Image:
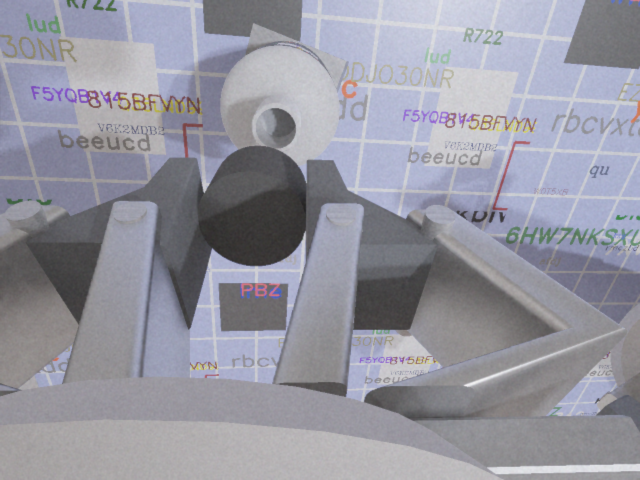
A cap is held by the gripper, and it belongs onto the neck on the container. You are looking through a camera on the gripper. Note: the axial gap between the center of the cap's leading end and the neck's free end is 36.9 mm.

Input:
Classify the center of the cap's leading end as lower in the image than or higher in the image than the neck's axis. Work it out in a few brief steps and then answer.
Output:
Leading end at (261, 189), neck at (276, 128)
Gap along the axis ≈ 36.9 mm
Pushed straight on, it lands at (272, 146)
Its miss has a component of 17.5 px down in the image
Scale that way ≈ 3.25 px/mm
Offset = 17.5 / 3.25 = 5.4 mm
Answer: lower

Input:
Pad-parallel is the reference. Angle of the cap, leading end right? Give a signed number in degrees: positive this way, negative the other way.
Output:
1

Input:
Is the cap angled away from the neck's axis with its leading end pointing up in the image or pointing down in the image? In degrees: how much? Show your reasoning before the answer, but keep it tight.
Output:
Leading end at (261, 189)
10 mm back along its center line: (255, 209)
If it were straight, that would be at (256, 207)
The difference has a component of 1.9 px down in the image
At about 4.45 px/mm, that's 1.9 / 4.45 = 0.4 mm
Its back end leans asin(0.4 / 10) = 2° that way, so its leading end points up in the image
Answer: up, 2 degrees

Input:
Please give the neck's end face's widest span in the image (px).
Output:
51 px

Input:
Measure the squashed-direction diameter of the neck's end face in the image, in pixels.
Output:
48 px

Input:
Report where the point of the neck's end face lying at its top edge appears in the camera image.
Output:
(274, 103)

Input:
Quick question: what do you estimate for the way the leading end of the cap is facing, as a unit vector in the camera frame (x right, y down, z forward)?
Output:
[-0.02, -0.51, 0.86]

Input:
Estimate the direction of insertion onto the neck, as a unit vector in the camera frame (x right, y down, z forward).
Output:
[-0.04, -0.47, 0.88]

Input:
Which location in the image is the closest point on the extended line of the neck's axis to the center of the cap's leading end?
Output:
(266, 167)

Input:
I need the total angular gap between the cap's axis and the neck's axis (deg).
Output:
3 degrees
